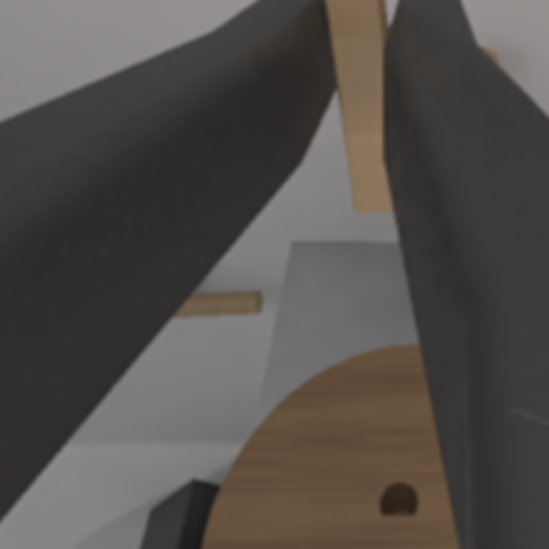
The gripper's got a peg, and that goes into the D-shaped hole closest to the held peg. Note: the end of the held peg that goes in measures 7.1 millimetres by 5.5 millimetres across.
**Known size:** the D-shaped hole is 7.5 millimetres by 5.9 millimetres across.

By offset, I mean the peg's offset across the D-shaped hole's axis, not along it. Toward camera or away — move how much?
6.7 mm toward the camera.
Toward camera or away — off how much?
6.7 mm away from the camera.
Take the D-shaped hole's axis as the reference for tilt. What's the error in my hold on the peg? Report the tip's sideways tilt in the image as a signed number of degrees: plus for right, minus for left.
2.7°
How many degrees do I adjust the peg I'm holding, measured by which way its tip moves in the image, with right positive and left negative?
-2.7°
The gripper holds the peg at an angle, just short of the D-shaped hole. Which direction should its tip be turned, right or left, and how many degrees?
Left, 2.7 degrees
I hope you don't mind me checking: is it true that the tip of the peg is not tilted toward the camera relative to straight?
No
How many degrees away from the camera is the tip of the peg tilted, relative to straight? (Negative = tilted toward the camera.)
-20.0°
